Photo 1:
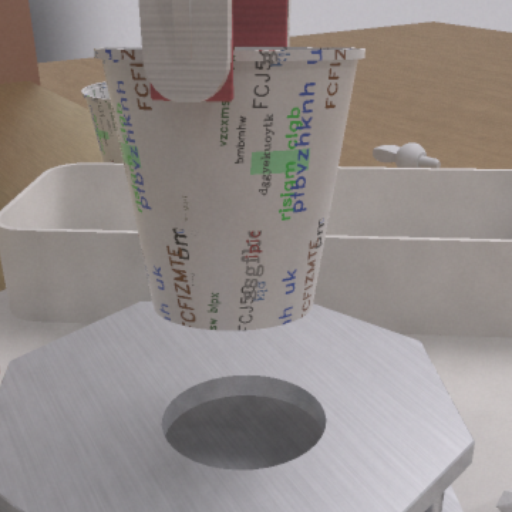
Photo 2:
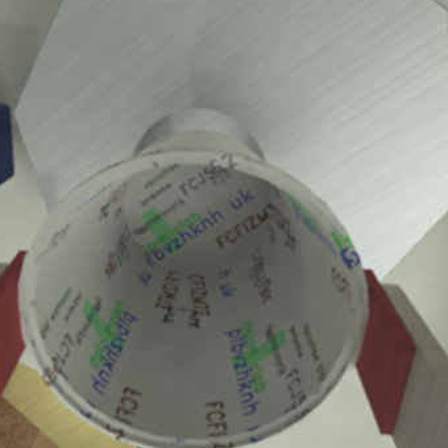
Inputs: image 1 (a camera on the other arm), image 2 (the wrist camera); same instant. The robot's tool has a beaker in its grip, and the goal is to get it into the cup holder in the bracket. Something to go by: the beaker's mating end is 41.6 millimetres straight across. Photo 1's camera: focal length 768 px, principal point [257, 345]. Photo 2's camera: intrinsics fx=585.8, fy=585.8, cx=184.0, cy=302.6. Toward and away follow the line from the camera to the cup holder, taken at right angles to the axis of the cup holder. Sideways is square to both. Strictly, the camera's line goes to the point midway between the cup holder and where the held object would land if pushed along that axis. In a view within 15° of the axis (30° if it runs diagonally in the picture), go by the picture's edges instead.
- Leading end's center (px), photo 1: [233, 302]
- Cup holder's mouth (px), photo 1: [244, 418]
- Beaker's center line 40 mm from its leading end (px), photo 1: [231, 146]
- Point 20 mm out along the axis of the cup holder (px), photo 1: [242, 355]
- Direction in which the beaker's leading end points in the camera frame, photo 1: [0.00, 0.93, 0.37]
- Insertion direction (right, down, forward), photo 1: [0.01, 0.87, 0.49]
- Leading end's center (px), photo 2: [197, 207]
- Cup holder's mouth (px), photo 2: [197, 181]
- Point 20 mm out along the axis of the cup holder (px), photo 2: [187, 201]
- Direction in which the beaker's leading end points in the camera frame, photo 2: [0.04, -0.48, 0.88]
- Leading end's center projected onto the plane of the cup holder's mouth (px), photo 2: [213, 172]
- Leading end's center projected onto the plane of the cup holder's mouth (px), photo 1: [236, 407]
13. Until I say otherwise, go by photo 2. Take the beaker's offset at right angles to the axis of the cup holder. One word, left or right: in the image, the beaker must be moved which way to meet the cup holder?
left
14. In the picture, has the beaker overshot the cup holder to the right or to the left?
It has overshot to the right.
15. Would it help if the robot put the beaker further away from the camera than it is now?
Yes
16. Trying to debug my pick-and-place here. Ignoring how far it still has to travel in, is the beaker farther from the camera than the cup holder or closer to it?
Closer
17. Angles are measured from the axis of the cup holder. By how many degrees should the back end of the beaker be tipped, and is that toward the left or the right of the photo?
7°, toward the left.
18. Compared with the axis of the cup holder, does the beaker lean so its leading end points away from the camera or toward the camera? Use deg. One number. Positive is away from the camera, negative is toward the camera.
4
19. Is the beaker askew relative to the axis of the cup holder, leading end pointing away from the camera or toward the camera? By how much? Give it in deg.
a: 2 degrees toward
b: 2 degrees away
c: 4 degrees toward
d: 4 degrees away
d
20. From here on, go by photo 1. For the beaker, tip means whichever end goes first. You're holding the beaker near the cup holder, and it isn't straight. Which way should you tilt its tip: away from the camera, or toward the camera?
away
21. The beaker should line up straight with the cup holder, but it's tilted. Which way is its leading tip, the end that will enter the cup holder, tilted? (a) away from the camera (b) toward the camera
b
